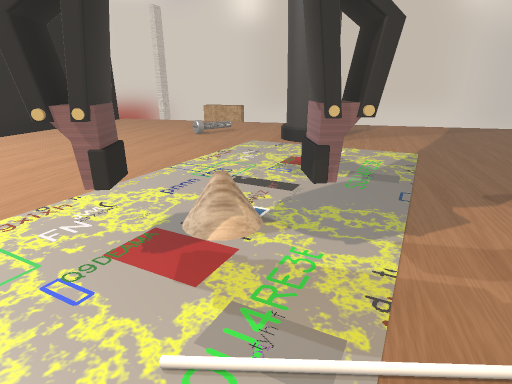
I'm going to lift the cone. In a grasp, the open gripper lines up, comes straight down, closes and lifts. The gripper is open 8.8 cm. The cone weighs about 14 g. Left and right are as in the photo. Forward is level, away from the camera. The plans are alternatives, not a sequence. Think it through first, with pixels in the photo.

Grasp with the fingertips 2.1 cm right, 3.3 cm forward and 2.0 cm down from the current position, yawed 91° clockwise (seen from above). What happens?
Open fingertips: (254, 174) and (265, 225)
Their height above the table: 1.7 cm
Way in: clear.
The fingers overlap it by 0.4 cm from their tips.
They meet a corner or a slope.
That's too steep for friction to hold.
Answer: It slips out as the fingers close.

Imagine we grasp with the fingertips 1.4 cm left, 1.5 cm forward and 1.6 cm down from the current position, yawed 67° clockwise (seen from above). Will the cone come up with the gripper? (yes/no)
Open fingertips: (173, 178) and (226, 230)
Their height above the table: 2.1 cm
Way in: clear.
The fingers overlap it by 0.4 cm from their tips.
They only catch its edge, so the first finger pushes it aside.
Answer: no

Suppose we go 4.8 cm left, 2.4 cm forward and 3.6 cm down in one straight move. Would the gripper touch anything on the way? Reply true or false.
Path of the gripper's tip: (215, 178) to (140, 226)
Height above the table: 3.7 cm to 0.1 cm
After 4.0 cm, a finger hits the cone at (245, 199).
Answer: true
